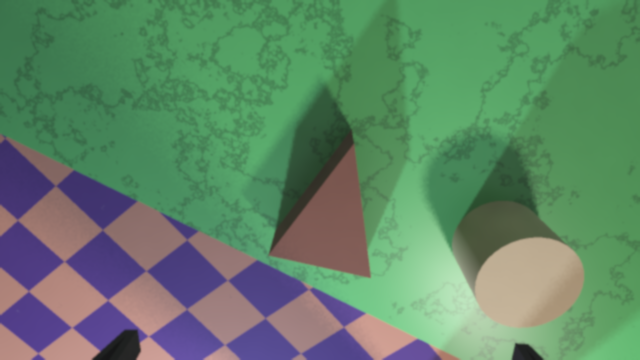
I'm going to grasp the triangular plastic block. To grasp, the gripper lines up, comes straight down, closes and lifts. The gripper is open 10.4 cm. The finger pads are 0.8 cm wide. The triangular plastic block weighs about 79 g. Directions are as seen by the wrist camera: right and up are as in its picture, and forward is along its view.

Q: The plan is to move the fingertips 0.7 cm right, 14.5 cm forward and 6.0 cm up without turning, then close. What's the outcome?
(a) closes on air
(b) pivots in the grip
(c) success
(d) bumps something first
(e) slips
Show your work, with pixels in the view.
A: Open fingertips: [249, 156] and [417, 160]
Their height above the table: 0.7 cm
Way in: clear.
The fingers overlap it by 2.6 cm from their tips.
Width at the pads: 1.7 cm
Once gripped, the pads press on it about 20° from head-on.
Weight: about 79 g
Center of mass: [330, 216], 3.6 cm horizontally from the middle of where it's gripped
The pads can hold that.
Answer: c
